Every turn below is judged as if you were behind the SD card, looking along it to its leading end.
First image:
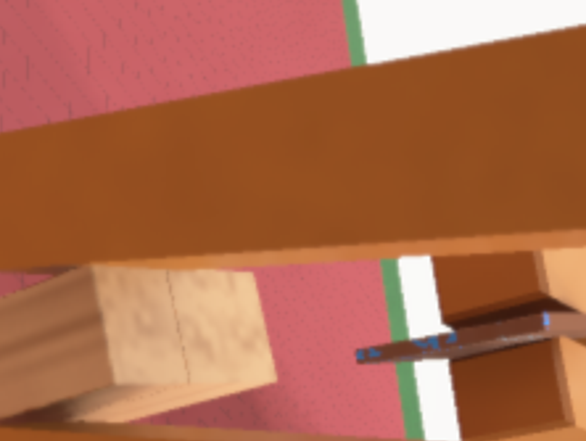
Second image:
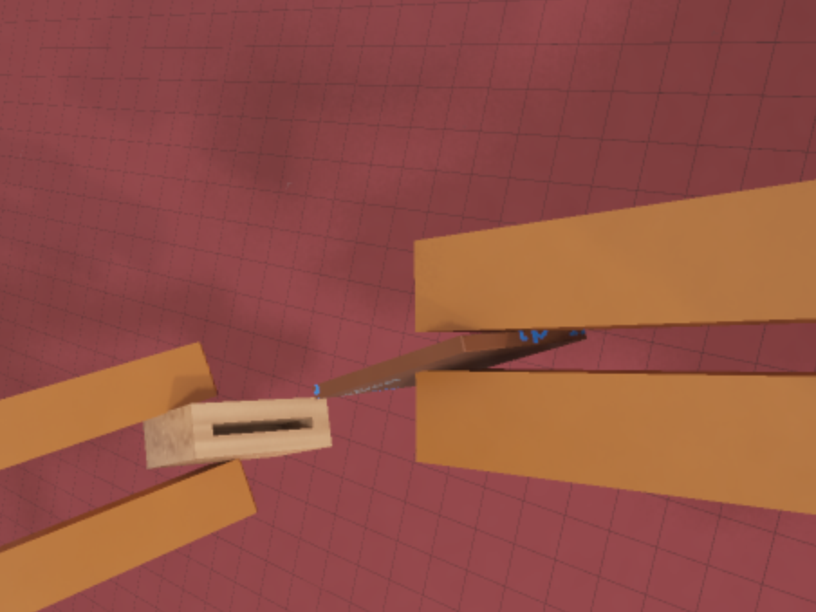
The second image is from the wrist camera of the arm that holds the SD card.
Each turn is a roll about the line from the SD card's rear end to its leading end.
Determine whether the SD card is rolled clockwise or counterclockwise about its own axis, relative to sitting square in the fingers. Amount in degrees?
counterclockwise, 4°

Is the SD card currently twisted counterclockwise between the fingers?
yes

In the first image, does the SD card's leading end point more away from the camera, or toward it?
toward
